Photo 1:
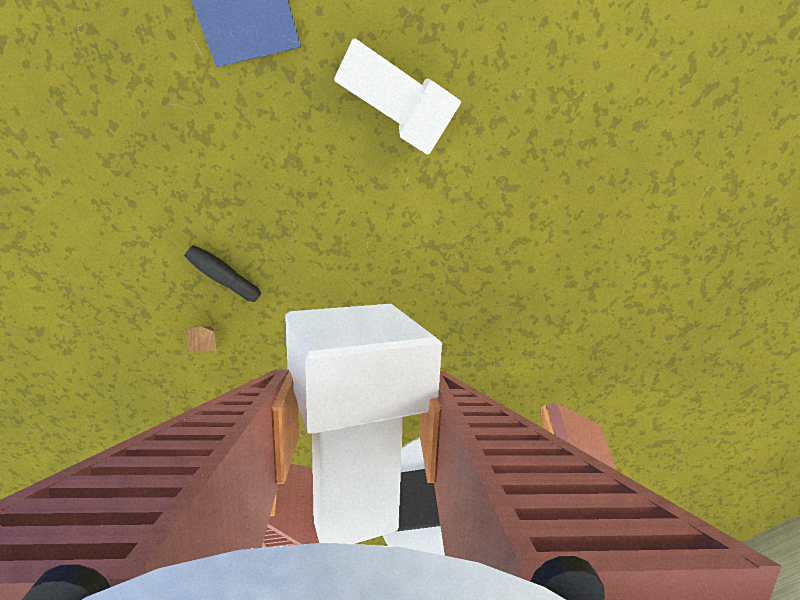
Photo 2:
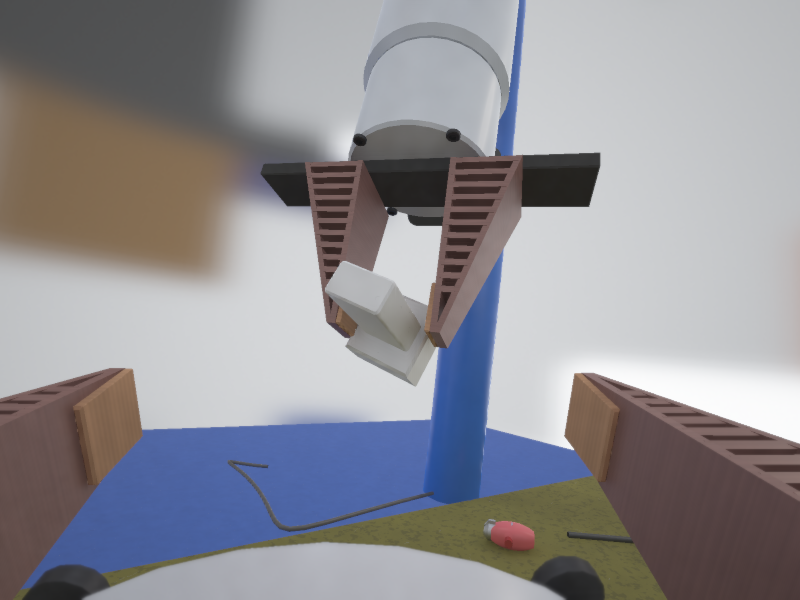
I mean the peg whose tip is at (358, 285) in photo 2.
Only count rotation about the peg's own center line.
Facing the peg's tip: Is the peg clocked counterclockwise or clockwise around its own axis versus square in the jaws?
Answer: clockwise
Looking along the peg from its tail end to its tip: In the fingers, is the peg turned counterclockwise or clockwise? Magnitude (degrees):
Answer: counterclockwise, 19°
